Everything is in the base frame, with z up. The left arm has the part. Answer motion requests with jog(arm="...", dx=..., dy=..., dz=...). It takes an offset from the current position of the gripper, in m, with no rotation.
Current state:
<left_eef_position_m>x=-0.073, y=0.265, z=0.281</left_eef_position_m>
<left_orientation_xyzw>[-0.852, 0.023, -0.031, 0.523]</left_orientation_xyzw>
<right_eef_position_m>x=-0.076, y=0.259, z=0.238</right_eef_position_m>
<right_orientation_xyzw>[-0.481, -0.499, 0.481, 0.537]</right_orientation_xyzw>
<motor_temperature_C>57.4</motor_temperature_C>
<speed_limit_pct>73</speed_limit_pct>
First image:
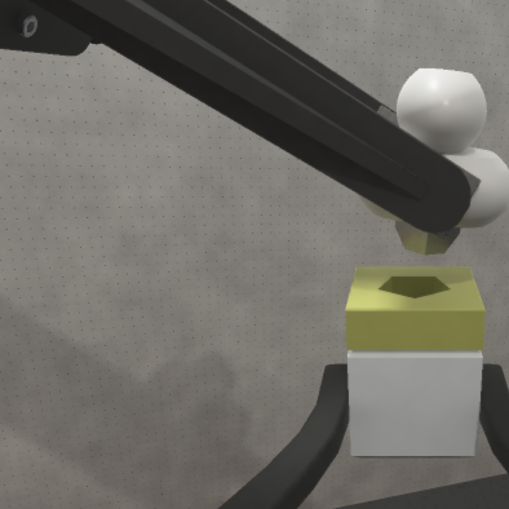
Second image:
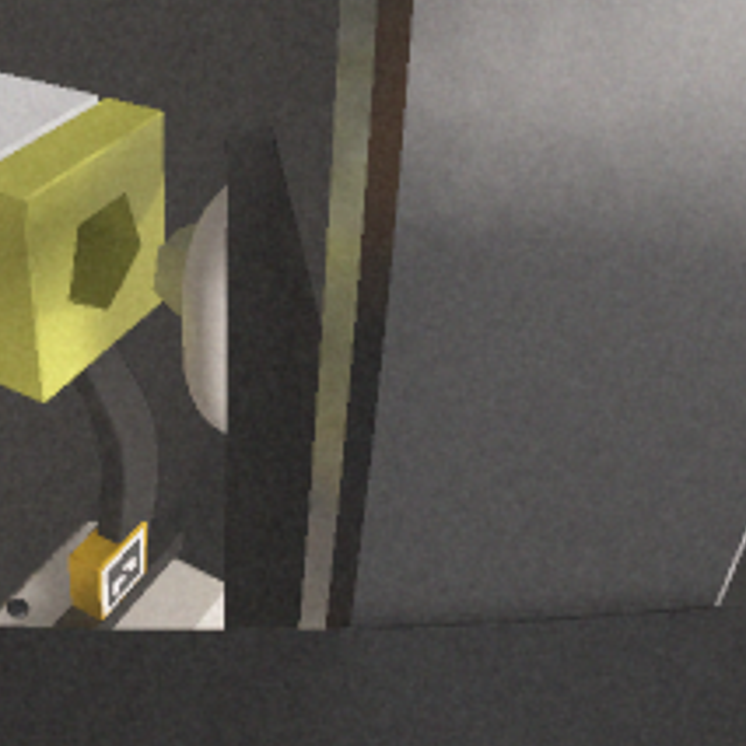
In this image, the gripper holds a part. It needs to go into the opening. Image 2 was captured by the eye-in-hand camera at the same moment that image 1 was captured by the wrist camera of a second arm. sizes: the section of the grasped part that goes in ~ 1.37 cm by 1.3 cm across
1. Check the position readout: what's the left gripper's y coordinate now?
0.265 m
